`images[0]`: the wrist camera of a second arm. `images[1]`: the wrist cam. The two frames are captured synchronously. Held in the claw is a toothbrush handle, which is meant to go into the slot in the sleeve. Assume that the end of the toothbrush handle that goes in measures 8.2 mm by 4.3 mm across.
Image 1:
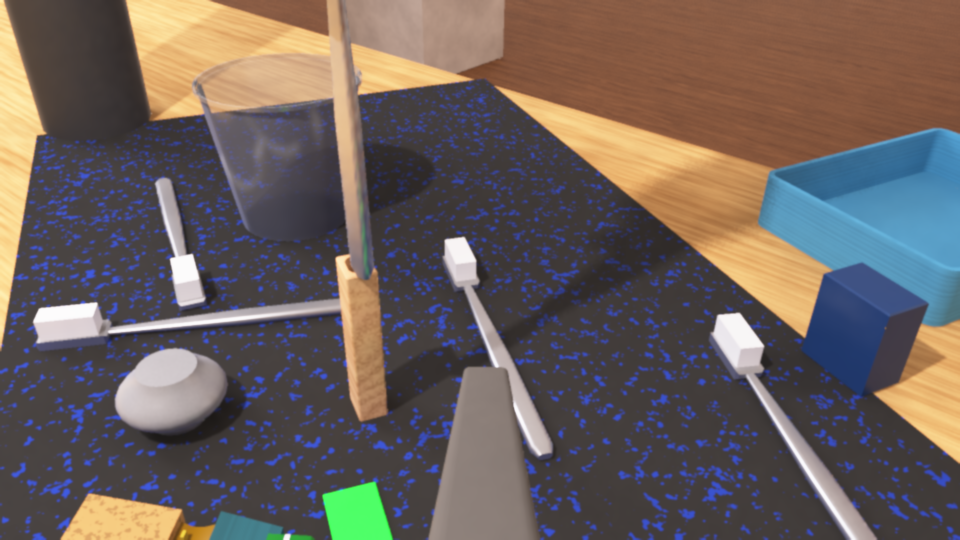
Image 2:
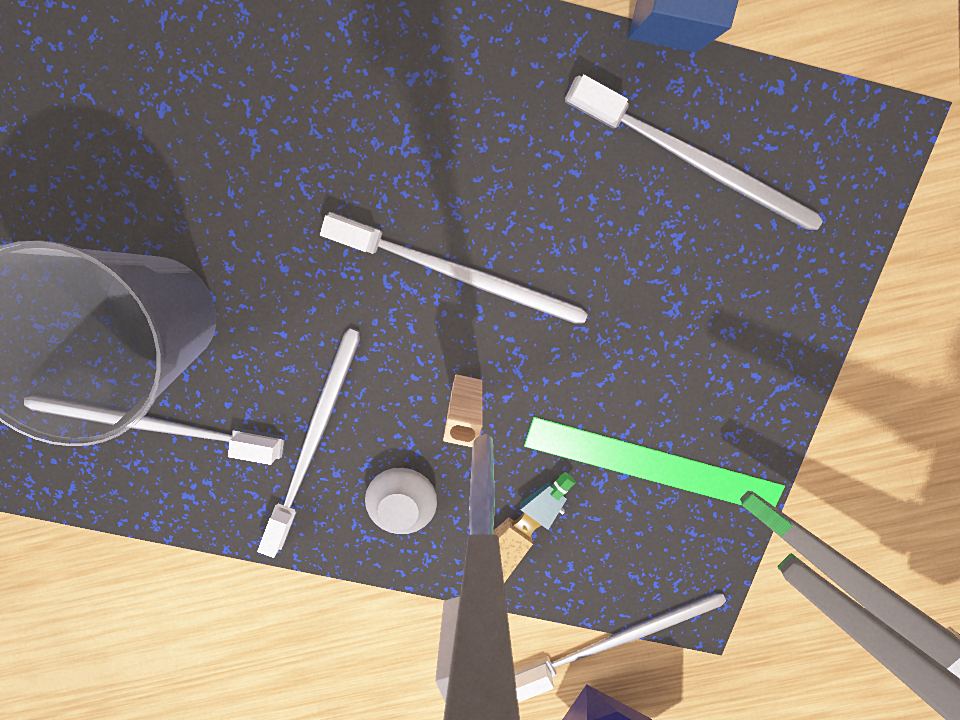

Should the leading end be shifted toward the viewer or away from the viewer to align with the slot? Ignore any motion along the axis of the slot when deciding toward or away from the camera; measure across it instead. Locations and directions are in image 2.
Toward
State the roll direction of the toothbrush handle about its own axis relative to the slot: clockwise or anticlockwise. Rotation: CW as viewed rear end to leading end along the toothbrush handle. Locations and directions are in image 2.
Anticlockwise
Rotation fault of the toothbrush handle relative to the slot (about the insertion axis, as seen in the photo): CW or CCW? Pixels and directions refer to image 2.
CCW
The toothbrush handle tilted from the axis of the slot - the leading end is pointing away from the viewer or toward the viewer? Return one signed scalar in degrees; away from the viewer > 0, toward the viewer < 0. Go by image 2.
-1
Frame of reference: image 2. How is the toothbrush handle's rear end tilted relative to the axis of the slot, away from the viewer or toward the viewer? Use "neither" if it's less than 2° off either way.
neither
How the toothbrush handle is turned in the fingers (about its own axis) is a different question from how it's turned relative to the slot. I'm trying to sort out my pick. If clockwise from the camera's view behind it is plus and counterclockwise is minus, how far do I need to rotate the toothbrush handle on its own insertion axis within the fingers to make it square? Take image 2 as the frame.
20°
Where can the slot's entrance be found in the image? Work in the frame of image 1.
(356,264)
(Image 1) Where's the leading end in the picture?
(363,276)
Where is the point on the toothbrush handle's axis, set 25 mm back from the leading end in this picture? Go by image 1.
(356,204)
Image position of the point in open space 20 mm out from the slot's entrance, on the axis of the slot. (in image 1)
(351,208)
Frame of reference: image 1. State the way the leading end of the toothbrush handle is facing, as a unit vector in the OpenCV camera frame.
[0.00, 0.84, 0.54]
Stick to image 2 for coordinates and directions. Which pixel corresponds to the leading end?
(482,437)
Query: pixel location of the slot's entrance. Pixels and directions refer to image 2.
(462,433)
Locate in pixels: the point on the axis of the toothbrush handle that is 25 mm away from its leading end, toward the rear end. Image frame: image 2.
(482,466)
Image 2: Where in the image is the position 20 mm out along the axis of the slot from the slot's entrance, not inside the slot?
(460,455)
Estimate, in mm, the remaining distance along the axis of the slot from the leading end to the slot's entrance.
0 mm
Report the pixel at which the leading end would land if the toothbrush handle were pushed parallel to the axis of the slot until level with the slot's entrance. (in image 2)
(482,437)
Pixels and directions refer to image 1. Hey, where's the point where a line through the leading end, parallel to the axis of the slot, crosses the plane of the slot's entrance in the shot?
(363,277)
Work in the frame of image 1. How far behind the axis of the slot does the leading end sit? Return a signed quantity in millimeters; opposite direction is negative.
-8
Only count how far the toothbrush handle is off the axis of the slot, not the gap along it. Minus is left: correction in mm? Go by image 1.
-2 mm
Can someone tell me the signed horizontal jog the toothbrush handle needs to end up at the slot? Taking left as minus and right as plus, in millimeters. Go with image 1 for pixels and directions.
-2 mm
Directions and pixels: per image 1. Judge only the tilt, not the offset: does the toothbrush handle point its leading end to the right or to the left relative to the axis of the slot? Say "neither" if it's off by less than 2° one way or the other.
neither
